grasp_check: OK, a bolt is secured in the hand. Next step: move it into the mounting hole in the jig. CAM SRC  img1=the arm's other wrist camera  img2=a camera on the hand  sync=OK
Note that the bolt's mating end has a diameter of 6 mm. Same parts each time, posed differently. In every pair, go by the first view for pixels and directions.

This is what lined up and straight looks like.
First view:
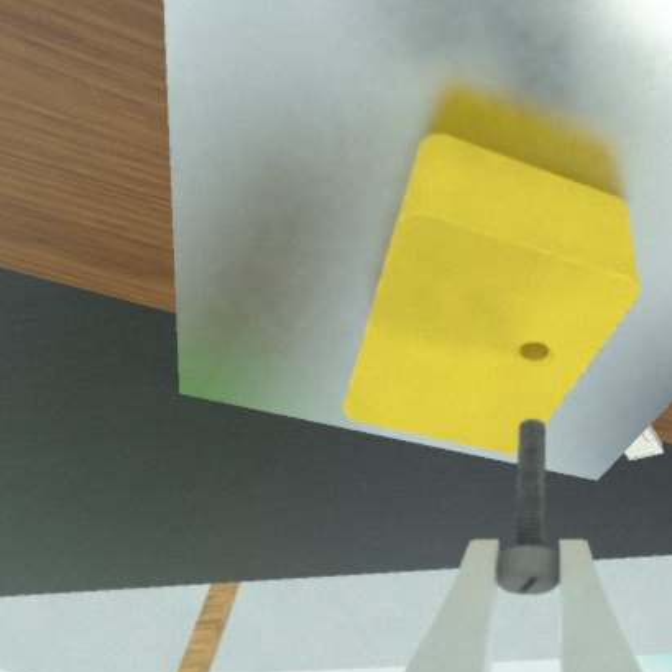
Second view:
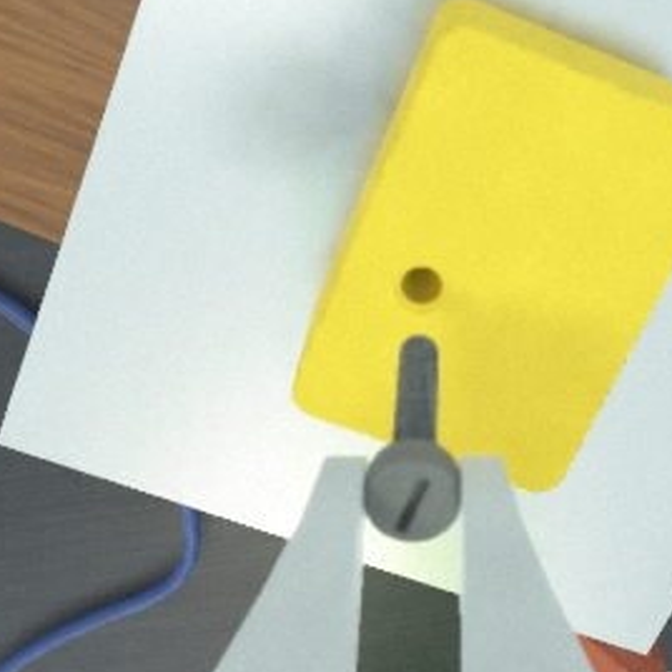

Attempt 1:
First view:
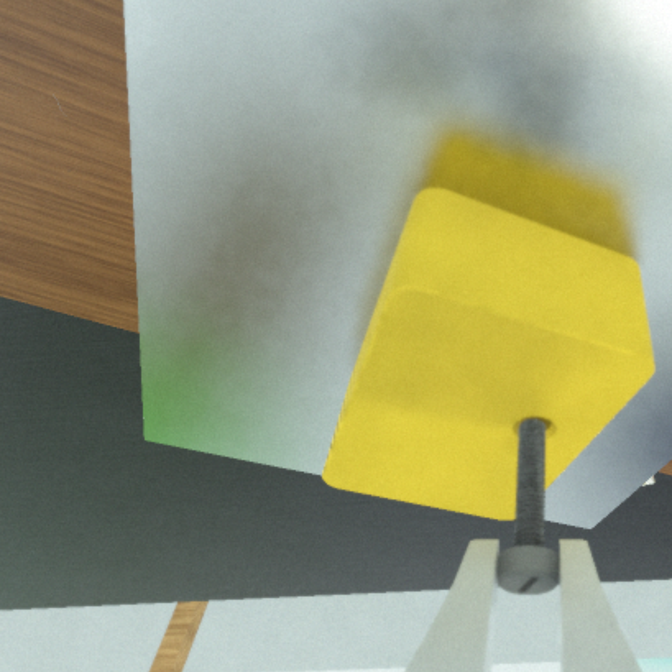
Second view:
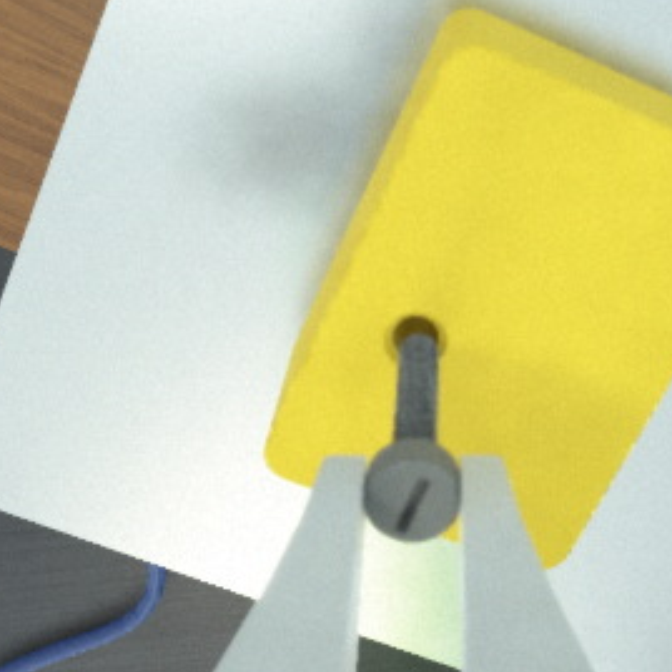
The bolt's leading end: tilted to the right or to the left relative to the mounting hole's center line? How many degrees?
0.0 degrees
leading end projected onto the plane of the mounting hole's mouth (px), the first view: (532, 425)
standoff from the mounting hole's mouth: 0.1 mm

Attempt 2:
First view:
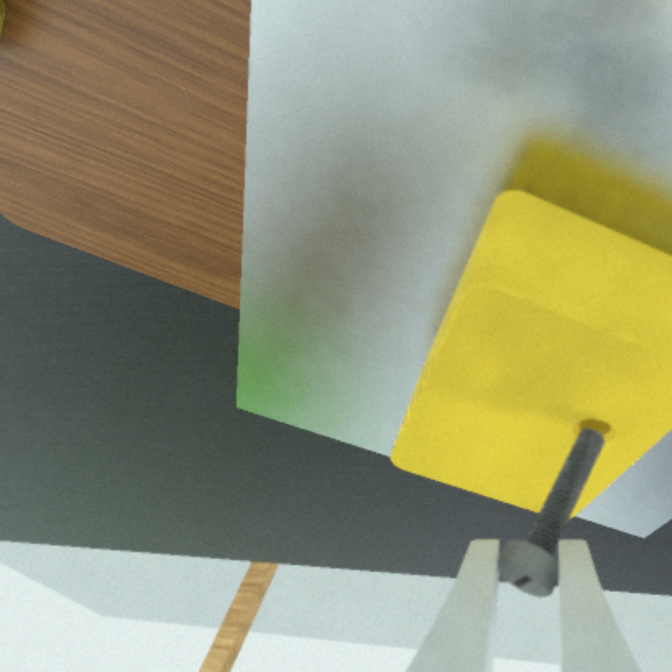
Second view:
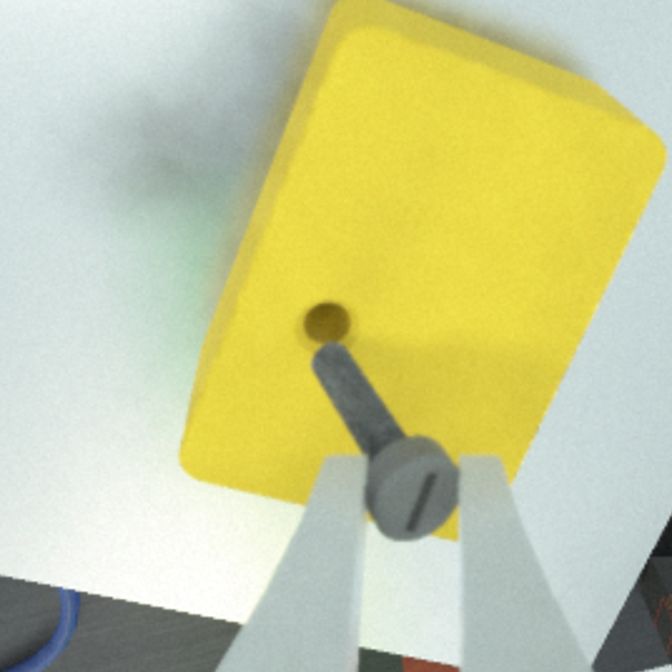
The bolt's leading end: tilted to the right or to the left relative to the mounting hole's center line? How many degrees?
right, 17.1 degrees
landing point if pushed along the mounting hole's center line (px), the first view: (594, 423)
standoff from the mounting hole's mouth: 3.4 mm

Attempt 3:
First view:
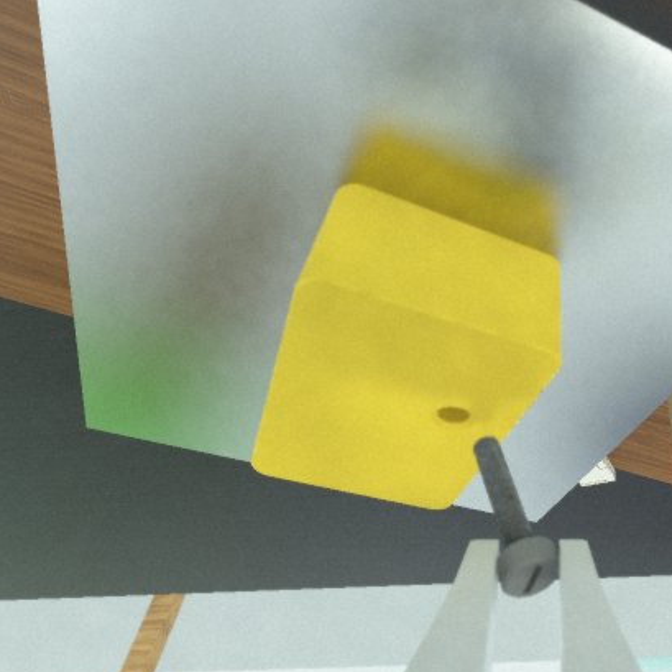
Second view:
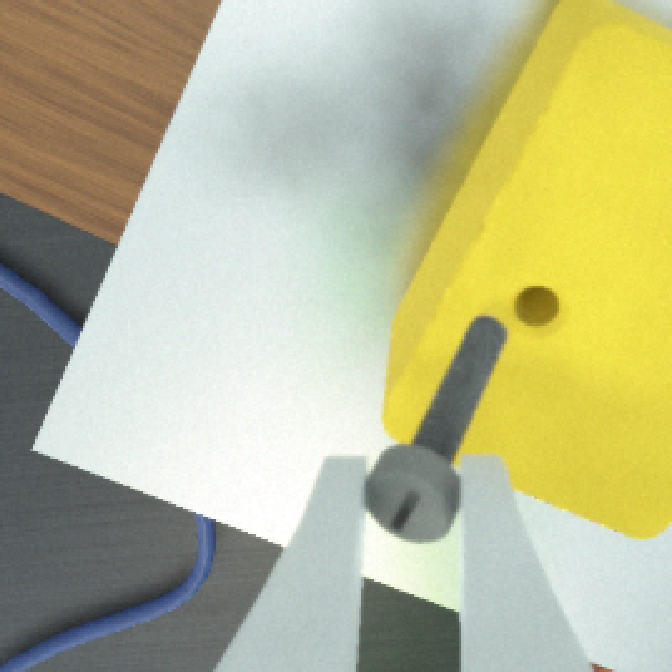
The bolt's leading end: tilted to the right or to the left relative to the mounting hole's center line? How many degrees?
left, 17.8 degrees
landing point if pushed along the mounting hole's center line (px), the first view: (487, 420)
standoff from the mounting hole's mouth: 6.6 mm

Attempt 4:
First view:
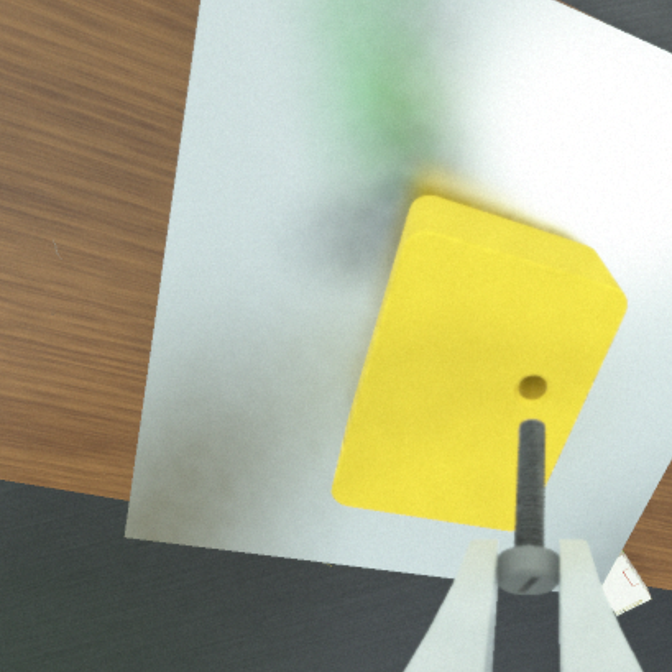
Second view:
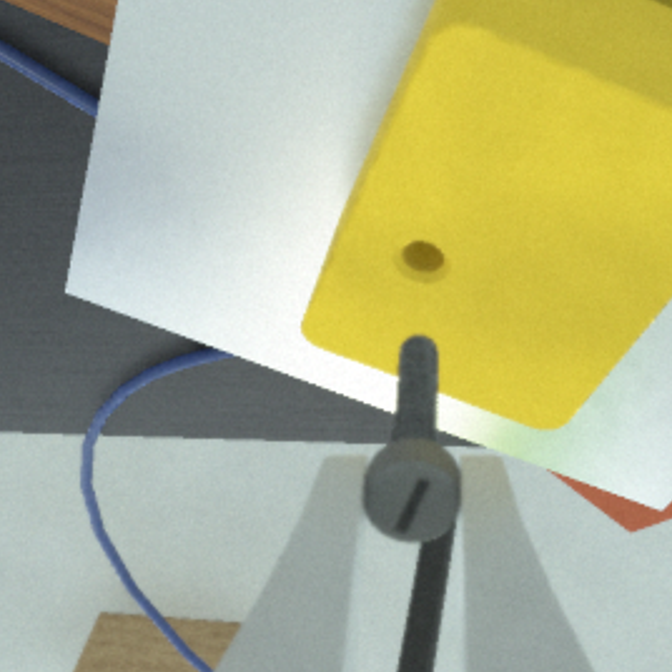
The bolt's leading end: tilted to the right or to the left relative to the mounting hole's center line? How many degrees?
right, 12.1 degrees
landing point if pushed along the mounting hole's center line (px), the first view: (523, 385)
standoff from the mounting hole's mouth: 16.5 mm
